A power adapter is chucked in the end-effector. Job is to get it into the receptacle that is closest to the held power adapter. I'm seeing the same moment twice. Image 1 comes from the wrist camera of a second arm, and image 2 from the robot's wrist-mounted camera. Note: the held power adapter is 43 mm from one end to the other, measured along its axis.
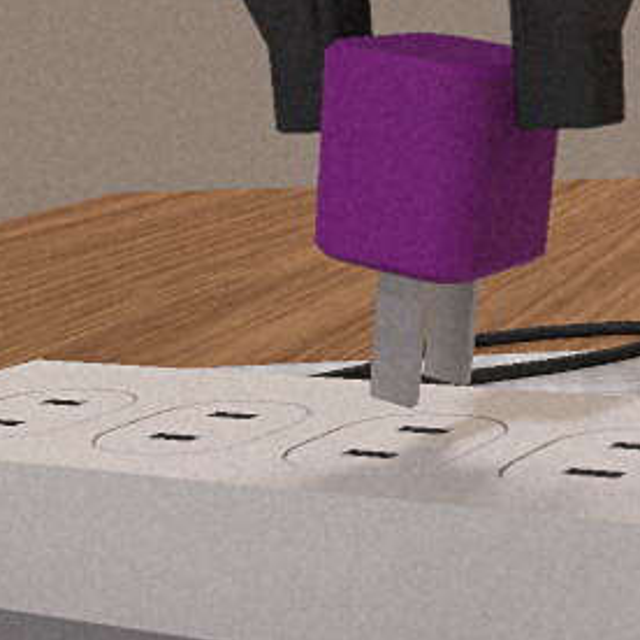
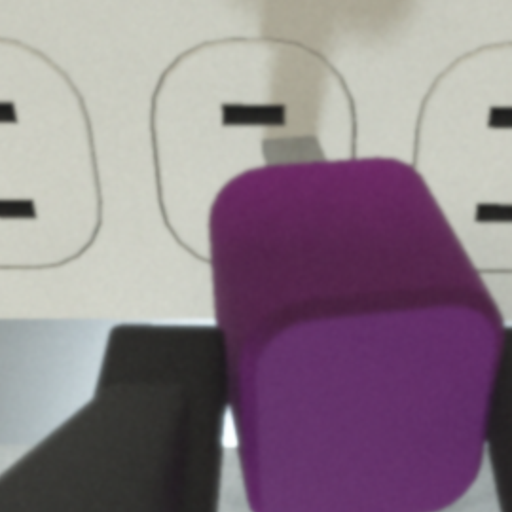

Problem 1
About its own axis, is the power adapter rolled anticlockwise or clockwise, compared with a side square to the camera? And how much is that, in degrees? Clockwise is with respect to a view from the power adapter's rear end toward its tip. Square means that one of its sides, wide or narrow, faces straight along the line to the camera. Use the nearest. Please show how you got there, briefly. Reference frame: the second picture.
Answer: Across its tip, its midline runs from (262, 194) to (314, 190)
Square to the camera, that would run from (263, 202) to (313, 183)
So it's rolled about 17° clockwise
=> 17 degrees clockwise

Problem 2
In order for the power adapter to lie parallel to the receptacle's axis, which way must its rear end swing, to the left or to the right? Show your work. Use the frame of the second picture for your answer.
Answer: Tip at (288, 192)
30 mm back along its center line: (342, 342)
If it were straight, that would be at (284, 345)
The difference has a component of 57.6 px to the right
At about 10.47 px/mm, that's 57.6 / 10.47 = 5.5 mm
Its rear end leans asin(5.5 / 30) = 11° that way, so its tip points to the left
=> Left

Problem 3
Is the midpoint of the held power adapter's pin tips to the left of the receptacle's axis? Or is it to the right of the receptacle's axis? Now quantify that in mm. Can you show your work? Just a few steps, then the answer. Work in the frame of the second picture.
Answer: Tip at (288, 192), receptacle at (255, 164)
Gap along the axis ≈ 6.9 mm
Pushed straight in, it lands at (289, 165)
Its miss has a component of 34.5 px to the right
Scale that way ≈ 8.14 px/mm
Offset = 34.5 / 8.14 = 4.2 mm
=> 4.2 mm right

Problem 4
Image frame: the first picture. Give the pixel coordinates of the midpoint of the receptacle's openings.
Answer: (397, 441)

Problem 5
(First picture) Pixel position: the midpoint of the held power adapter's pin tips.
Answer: (420, 391)

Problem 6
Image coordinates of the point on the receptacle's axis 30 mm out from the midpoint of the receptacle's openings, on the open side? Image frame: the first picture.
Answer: (377, 207)

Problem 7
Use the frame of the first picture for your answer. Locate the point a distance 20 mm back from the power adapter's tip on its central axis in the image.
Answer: (433, 236)

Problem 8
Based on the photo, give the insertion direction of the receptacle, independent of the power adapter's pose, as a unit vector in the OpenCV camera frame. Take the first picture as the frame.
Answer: [0.05, 0.95, 0.30]

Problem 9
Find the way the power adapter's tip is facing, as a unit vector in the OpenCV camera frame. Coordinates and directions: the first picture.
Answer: [-0.11, 0.92, 0.37]

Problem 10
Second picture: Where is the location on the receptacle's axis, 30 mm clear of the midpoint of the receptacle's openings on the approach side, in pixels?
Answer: (243, 303)

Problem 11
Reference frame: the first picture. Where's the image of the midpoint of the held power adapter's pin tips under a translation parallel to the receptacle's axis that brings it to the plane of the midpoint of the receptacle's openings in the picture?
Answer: (424, 444)
